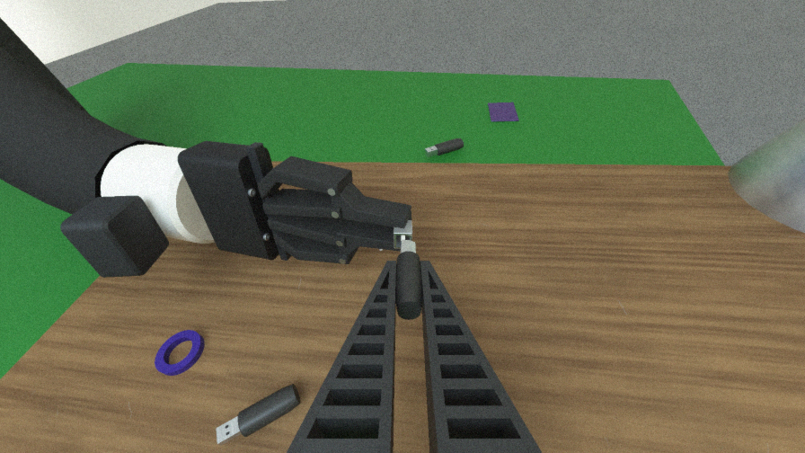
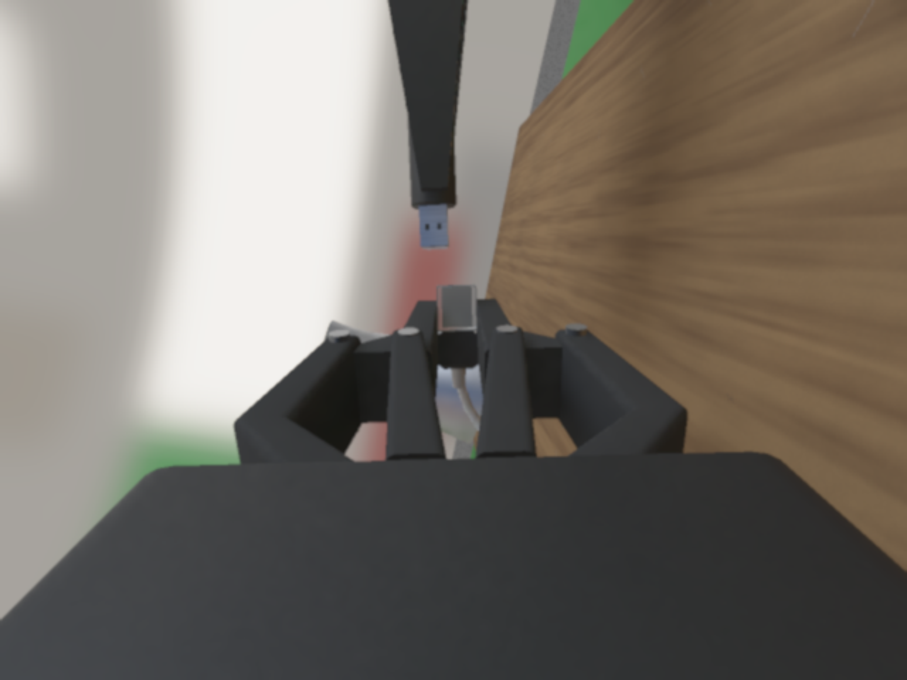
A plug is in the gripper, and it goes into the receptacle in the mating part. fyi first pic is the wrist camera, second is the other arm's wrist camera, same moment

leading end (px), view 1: (407, 245)
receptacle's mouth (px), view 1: (403, 241)
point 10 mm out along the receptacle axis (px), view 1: (403, 252)
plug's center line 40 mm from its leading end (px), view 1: (409, 305)
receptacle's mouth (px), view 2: (456, 285)
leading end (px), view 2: (435, 248)
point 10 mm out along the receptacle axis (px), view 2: (455, 251)
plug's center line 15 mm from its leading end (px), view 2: (433, 196)
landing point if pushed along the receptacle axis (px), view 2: (436, 286)
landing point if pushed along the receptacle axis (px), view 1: (407, 232)
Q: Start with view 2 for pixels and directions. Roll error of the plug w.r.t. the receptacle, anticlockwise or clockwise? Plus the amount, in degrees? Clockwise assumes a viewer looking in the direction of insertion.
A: clockwise, 4.6°
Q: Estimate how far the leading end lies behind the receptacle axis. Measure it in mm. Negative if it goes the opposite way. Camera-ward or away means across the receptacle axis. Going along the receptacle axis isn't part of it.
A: 3
